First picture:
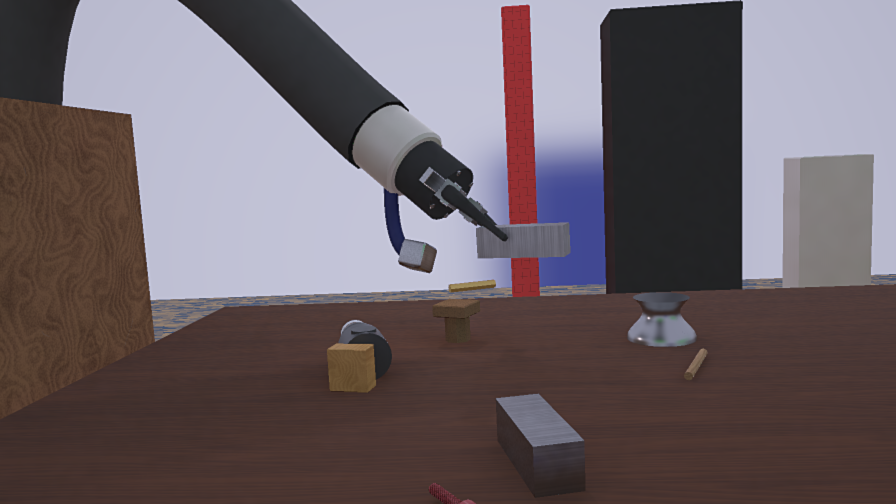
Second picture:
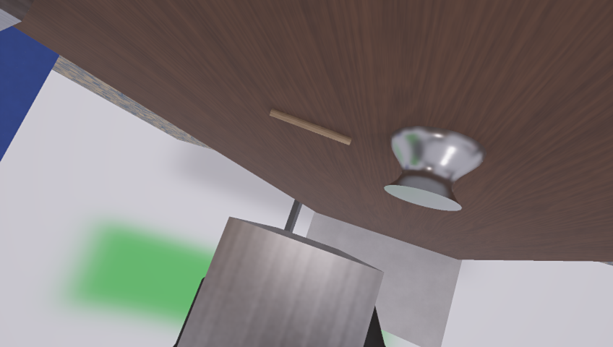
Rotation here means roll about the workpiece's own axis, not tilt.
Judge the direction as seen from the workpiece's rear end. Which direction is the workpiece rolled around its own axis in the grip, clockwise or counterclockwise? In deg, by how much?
clockwise, 19°
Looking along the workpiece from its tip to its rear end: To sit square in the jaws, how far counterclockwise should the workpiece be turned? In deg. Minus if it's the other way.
-19
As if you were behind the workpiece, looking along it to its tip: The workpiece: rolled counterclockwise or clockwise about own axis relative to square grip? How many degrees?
clockwise, 19°
